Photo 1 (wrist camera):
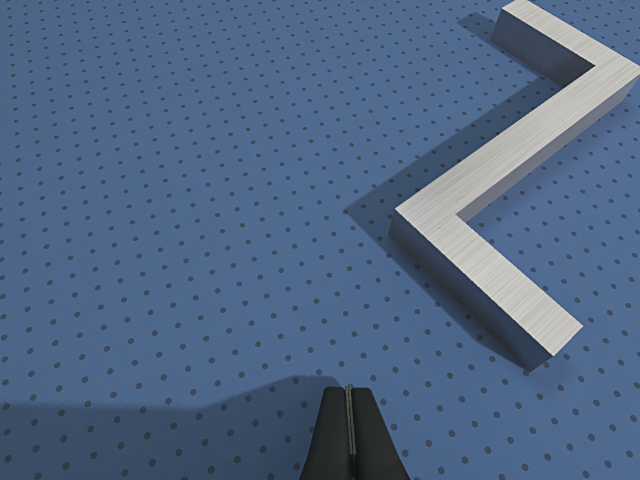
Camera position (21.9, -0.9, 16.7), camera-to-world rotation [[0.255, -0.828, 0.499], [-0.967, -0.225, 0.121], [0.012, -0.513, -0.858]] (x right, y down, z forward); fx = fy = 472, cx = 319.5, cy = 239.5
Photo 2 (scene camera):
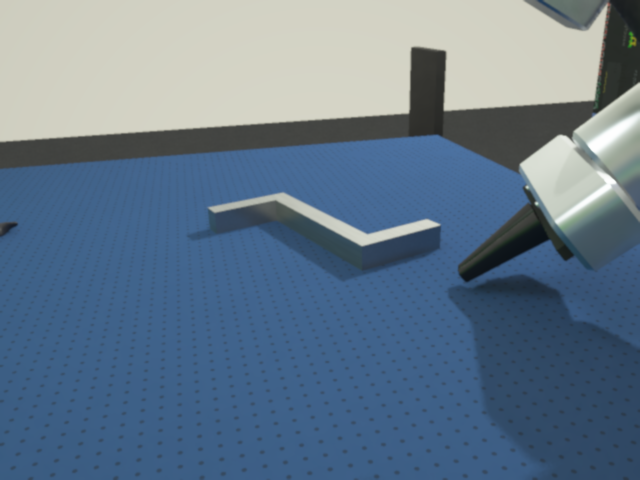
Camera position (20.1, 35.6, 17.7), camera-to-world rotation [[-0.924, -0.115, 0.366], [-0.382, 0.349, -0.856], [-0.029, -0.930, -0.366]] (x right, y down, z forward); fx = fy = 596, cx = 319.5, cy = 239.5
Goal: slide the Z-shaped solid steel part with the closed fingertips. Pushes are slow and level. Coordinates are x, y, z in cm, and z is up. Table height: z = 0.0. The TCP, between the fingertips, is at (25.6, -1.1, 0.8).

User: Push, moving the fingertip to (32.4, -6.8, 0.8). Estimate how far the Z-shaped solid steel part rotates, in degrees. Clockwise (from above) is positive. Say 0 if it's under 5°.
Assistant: -11
